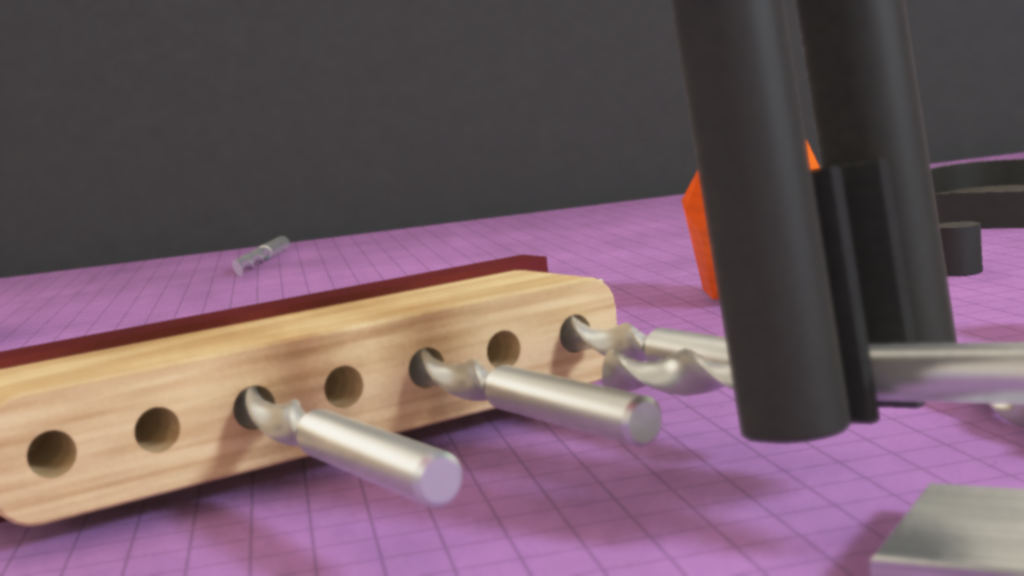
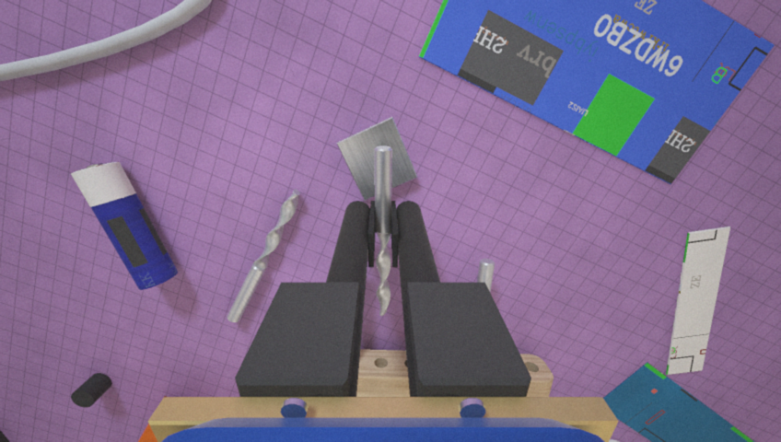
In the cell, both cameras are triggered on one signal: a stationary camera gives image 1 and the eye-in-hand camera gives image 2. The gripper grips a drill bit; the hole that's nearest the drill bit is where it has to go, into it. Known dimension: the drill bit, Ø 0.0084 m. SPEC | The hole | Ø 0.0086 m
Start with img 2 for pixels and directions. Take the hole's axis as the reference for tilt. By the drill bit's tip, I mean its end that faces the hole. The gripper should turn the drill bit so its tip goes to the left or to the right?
So the tip goes to the left.
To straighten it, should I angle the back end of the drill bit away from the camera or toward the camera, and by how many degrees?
Away from the camera, 7 degrees
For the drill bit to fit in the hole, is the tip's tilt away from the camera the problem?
Yes
